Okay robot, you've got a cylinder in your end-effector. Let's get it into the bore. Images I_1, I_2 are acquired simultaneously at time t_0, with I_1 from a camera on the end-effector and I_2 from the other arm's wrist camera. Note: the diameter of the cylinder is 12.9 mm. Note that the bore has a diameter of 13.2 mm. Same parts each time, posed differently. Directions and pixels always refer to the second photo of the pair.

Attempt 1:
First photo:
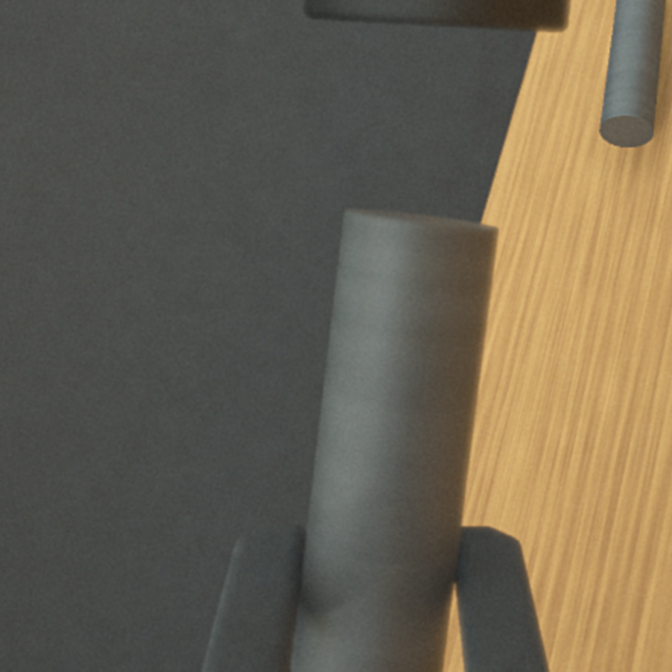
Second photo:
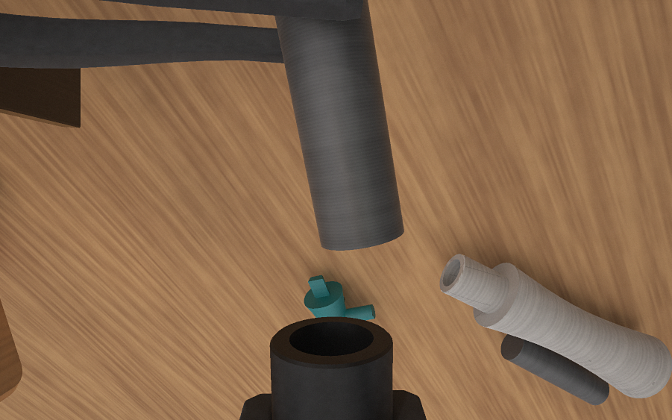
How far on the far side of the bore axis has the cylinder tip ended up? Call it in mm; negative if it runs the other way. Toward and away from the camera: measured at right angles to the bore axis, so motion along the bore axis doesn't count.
0
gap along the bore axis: 16 mm

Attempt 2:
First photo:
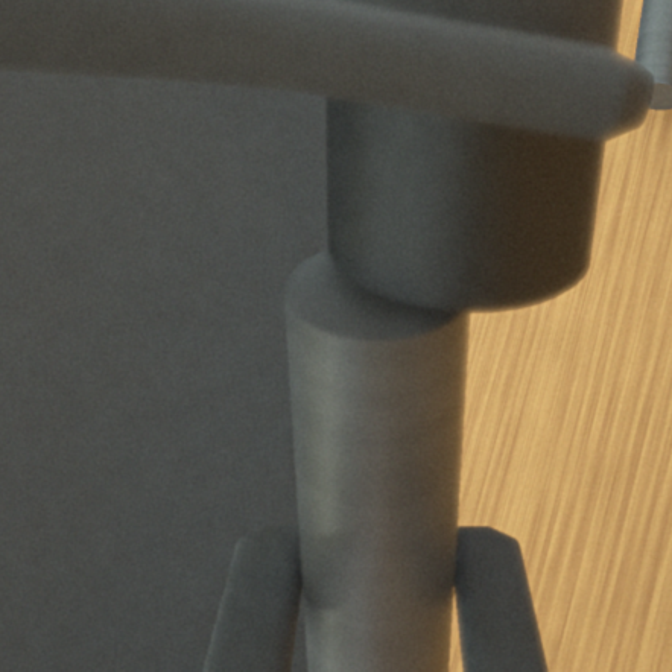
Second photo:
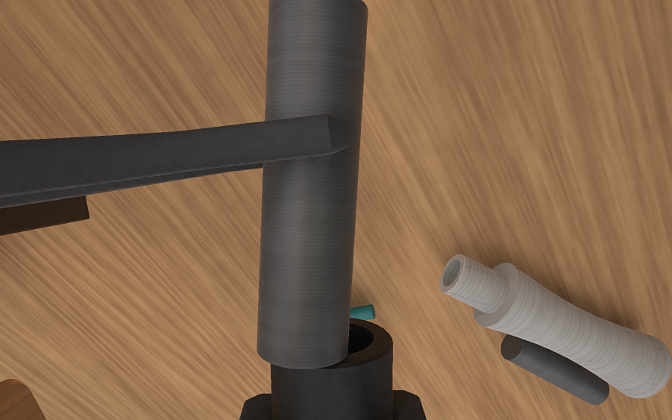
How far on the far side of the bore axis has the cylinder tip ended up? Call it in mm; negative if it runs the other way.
-6
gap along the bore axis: 1 mm

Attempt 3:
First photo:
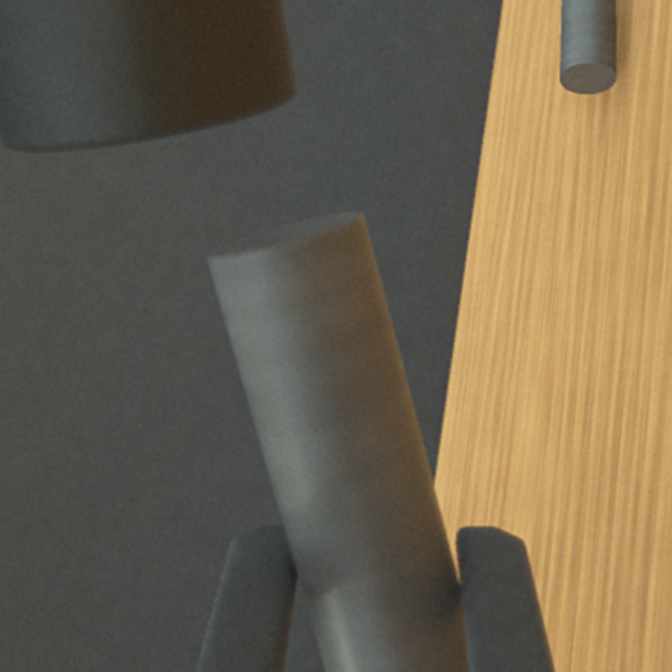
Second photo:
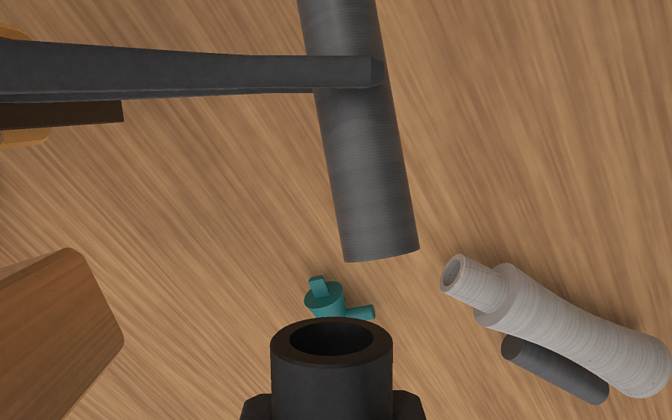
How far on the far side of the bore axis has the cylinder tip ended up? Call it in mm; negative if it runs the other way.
6
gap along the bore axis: 12 mm

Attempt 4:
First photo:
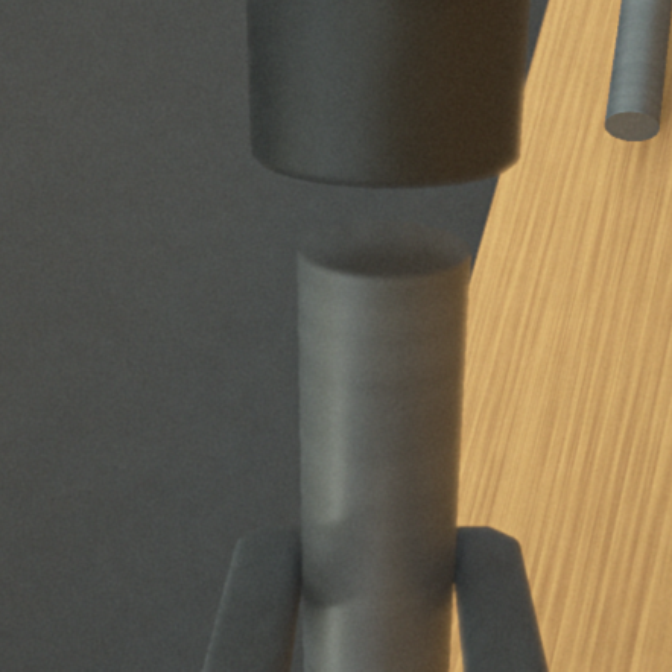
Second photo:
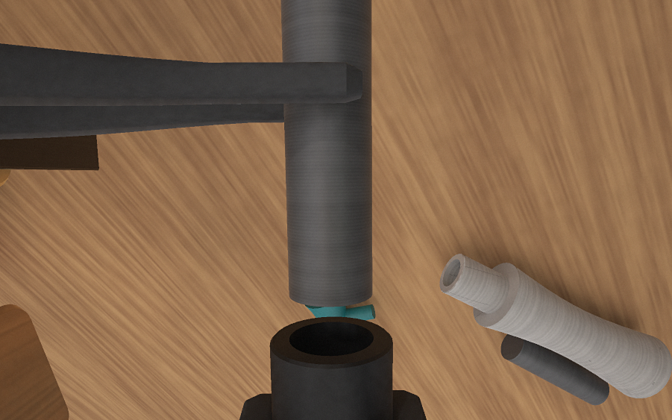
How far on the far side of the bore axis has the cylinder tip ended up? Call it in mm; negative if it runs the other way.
0
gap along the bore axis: 7 mm
